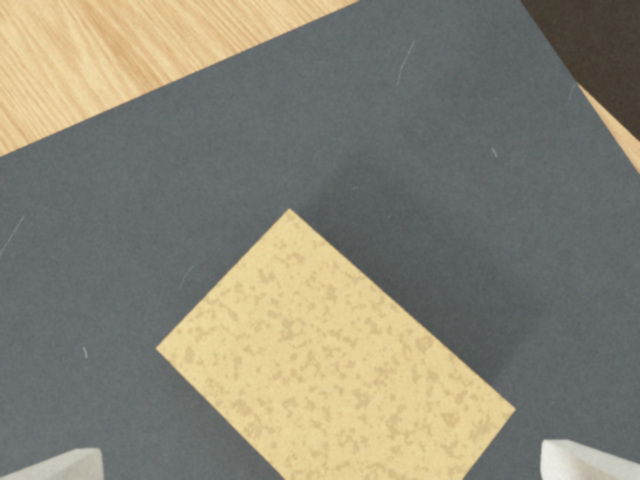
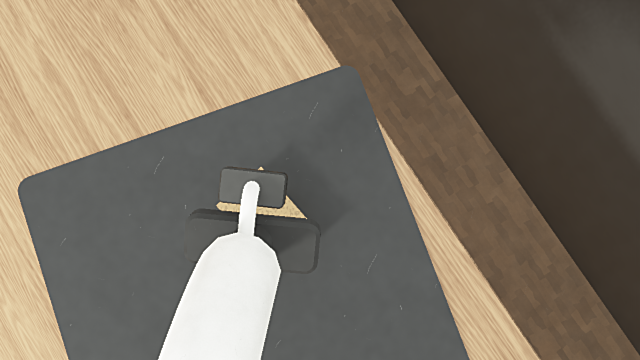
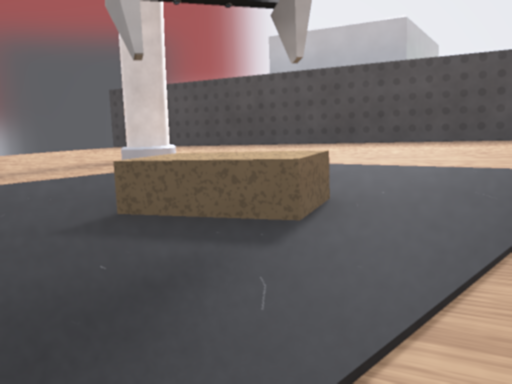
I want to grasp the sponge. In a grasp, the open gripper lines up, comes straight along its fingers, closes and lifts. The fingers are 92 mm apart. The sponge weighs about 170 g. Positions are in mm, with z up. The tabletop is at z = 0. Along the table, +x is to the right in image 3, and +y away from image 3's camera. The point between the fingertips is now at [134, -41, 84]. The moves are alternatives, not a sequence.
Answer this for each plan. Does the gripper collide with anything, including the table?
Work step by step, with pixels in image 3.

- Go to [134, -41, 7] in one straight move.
Path of the gripper's tip: [223, 59] to [229, 191]
Height above the table: 84 mm to 7 mm
After 55 mm, a finger hits the sponge at [148, 159].
Answer: Yes.

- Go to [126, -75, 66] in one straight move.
Path of the gripper's tip: [223, 59] to [206, 87]
Height above the table: 84 mm to 66 mm
Nothing is in the way.
Answer: No.

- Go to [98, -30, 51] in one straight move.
Path of the gripper's tip: [223, 59] to [168, 120]
Height above the table: 84 mm to 51 mm
Nothing is in the way.
Answer: No.

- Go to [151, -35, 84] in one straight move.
Path of the gripper's tip: [223, 59] to [253, 59]
Height above the table: 84 mm to 84 mm
Nothing is in the way.
Answer: No.
